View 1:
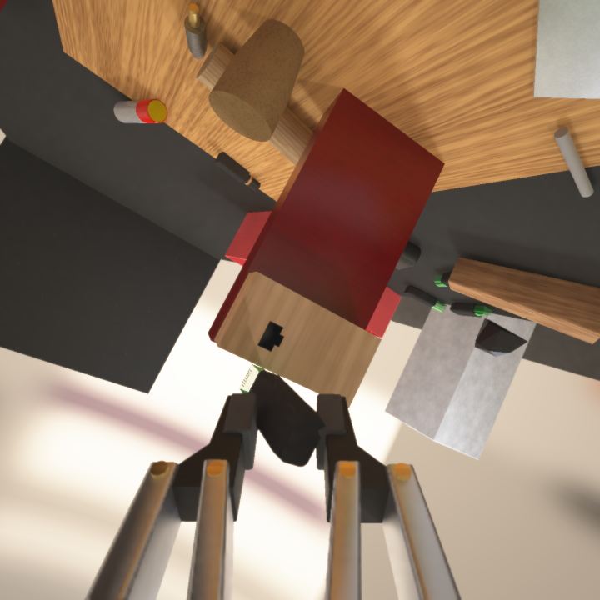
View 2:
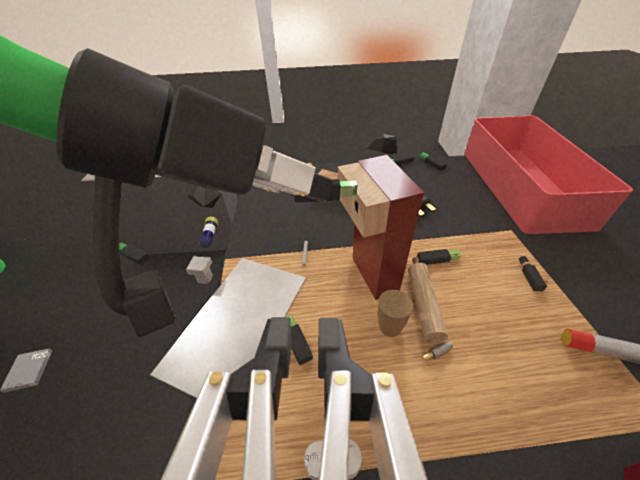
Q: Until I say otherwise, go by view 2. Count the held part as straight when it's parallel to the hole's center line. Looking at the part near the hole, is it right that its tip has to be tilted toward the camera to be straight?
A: No
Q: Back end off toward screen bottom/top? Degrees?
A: Toward screen top, 9.2°
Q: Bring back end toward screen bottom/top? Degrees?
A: Toward screen bottom, 9.2°
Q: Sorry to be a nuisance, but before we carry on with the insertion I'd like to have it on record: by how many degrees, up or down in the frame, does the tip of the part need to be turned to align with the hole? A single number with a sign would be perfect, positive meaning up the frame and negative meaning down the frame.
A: +9.2°
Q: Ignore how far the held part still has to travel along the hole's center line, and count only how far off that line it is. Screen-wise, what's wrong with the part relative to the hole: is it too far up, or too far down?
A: It's too far up on the screen.
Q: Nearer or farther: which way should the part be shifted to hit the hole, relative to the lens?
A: Farther
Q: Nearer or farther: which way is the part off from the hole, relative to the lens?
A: Nearer
